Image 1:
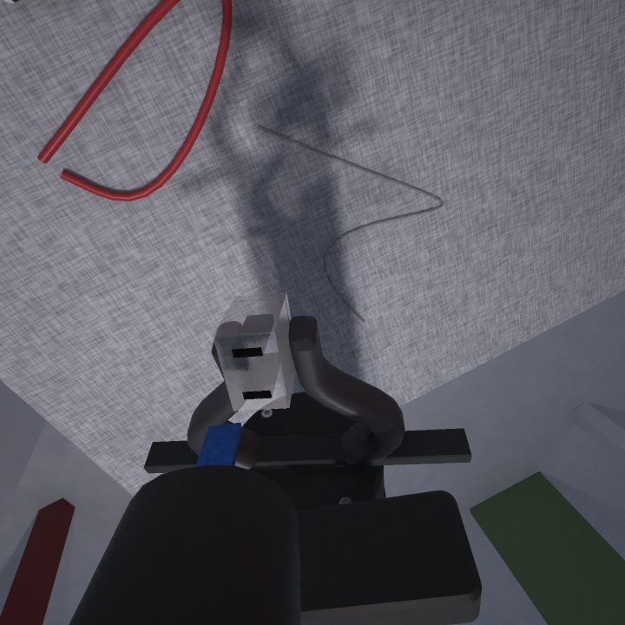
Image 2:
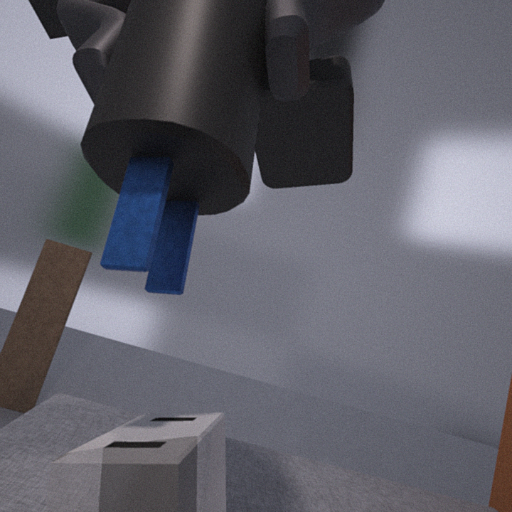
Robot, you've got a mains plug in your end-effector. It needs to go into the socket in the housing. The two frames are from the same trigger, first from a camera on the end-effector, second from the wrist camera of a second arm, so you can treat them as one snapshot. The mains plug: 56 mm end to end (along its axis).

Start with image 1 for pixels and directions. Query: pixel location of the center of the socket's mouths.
(252, 374)
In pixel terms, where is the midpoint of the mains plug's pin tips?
(231, 452)
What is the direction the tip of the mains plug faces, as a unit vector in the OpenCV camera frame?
[-0.05, -0.34, 0.94]
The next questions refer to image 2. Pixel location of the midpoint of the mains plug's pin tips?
(146, 283)
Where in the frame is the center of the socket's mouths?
(157, 430)
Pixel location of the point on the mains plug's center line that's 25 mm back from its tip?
(177, 145)
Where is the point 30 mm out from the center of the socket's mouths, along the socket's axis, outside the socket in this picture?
(164, 233)
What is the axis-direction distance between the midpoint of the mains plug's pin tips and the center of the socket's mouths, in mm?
20.9
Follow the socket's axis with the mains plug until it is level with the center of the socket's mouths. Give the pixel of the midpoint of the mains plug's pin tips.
(138, 439)
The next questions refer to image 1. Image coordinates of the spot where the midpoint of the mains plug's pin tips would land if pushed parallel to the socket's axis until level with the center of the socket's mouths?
(252, 388)
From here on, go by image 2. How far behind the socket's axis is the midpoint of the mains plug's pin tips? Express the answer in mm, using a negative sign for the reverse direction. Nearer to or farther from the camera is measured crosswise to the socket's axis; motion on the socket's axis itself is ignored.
-3.4
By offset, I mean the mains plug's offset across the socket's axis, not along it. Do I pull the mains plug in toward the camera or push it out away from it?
Push it out away from the camera, 3.4 mm.
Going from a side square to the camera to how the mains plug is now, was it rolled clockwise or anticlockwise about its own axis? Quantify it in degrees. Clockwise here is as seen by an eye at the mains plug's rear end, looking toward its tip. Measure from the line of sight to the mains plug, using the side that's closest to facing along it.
29° clockwise
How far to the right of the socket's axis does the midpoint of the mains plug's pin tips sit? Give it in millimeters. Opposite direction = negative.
-2.4
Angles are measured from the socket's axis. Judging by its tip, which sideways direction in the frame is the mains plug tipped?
Left
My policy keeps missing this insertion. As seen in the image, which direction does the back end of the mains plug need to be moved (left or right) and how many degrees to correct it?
Left, 9 degrees
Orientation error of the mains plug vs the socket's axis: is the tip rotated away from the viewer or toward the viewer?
Toward
